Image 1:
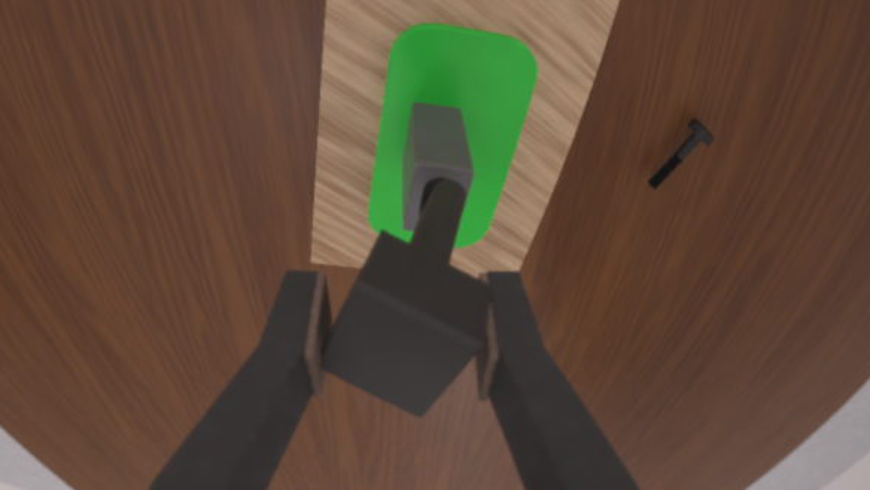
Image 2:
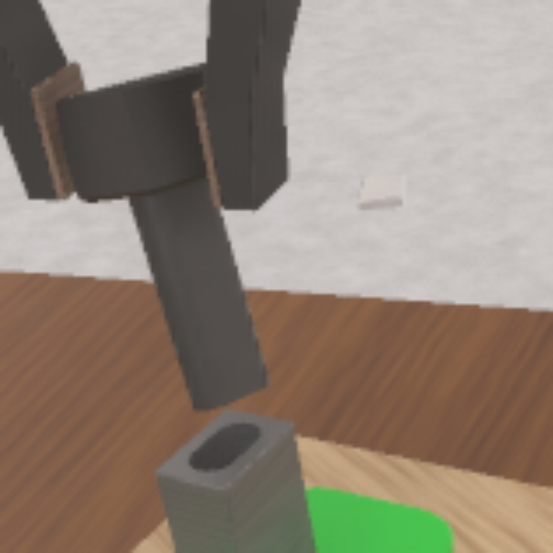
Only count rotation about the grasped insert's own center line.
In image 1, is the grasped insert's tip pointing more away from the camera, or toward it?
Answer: away

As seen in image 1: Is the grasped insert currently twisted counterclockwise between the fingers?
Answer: no
